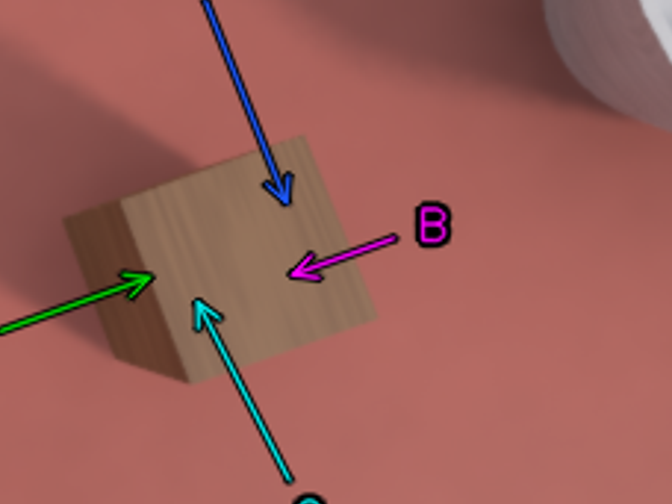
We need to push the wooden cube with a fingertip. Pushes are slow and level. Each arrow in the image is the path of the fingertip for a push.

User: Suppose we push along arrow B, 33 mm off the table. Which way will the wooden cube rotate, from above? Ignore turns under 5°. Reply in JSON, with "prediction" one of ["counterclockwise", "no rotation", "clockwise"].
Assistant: {"prediction": "clockwise"}

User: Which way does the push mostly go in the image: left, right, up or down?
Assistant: left

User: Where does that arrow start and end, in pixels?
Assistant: From (394, 238) to (293, 274)
